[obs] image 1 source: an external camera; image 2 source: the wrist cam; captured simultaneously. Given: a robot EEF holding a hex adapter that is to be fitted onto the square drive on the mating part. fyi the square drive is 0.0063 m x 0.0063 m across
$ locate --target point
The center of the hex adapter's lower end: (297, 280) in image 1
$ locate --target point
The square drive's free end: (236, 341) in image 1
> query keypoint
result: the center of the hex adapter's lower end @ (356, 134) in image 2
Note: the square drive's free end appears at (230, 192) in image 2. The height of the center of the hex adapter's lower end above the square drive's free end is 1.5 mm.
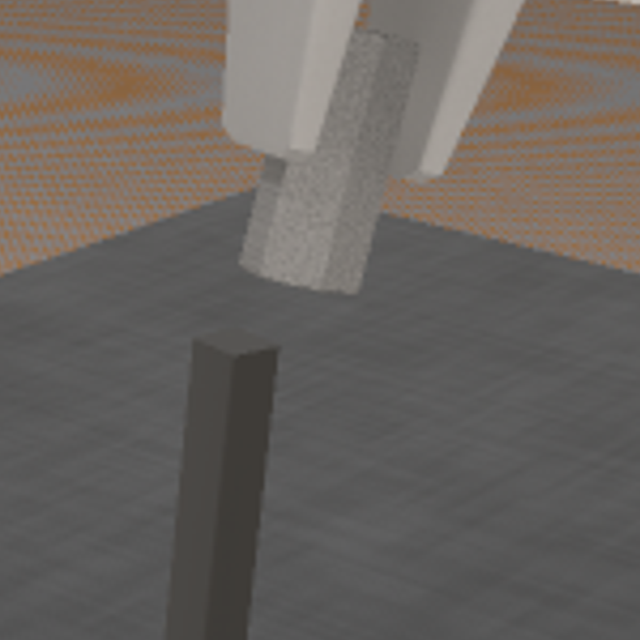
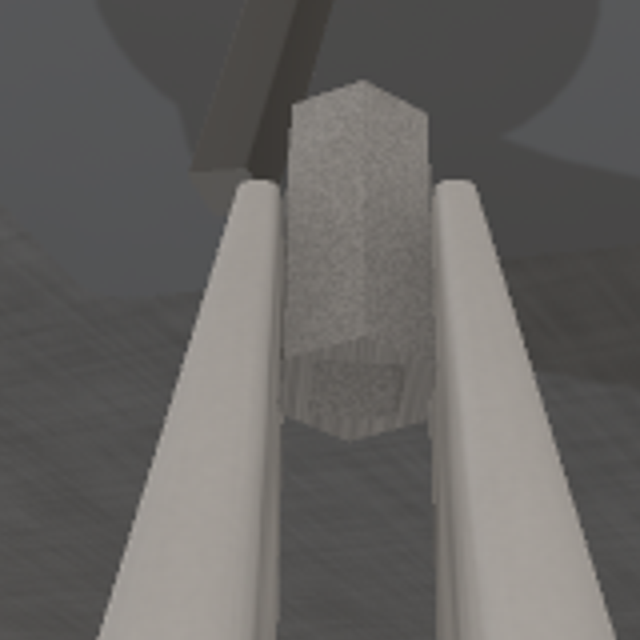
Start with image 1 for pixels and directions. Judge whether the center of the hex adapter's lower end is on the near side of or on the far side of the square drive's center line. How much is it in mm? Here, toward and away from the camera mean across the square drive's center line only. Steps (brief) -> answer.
Image 1: leading end at (297, 280), square drive at (236, 341)
Image 2: leading end at (356, 134), square drive at (230, 192)
Let g be the gap along the axis, d the offset away from image 1's camera, and s the offset to the right in image 1
s ≈ 5.5 mm
In image 1 it looks 7.0 mm out along the axis: 0.95 g + 0.33 d = 7.0
In image 2 it looks -7.8 mm out along the axis: 0.82 g - 0.56 d + 0.11 s = -7.8
Solving: g = 1.4 mm, d = 17.1 mm
Answer: 17.1 mm to the far side
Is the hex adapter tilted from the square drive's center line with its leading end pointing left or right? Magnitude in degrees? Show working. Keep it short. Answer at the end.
Leading end at (297, 280)
20 mm back along its center line: (344, 95)
If it were straight, that would be at (318, 96)
The difference has a component of 26.3 px right
At about 9.93 px/mm, that's 26.3 / 9.93 = 2.6 mm
Its tail end leans asin(2.6 / 20) = 7° that way, so its leading end points left
Answer: 7 degrees left
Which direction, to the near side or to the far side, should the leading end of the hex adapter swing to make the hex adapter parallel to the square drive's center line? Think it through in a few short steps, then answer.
If it were straight, the hex adapter would be seen about 72° from end-on
It's seen about 84° from end-on
Its tail end leans 84 - 72 = 12° to the far side, so its leading end points to the near side
Answer: Far side
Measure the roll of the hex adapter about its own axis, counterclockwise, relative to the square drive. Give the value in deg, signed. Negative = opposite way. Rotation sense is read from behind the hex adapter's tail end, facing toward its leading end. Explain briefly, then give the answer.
Across its leading end, its midline runs from (248, 272) to (346, 289)
Matched to the square drive, that would run from (261, 277) to (333, 284)
So it's rolled about 25° clockwise
Answer: -25
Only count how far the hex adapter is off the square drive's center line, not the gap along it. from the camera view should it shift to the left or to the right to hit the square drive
to the left
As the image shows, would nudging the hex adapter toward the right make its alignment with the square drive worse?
Yes
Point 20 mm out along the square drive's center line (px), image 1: (256, 149)
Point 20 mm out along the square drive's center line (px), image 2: (172, 376)
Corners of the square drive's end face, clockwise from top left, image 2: (185, 173), (247, 168), (274, 211), (214, 215)
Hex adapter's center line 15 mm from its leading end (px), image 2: (356, 268)
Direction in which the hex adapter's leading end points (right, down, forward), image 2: [0.00, -0.74, 0.67]
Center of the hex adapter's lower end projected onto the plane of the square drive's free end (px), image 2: (360, 120)
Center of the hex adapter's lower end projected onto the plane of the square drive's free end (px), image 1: (296, 294)
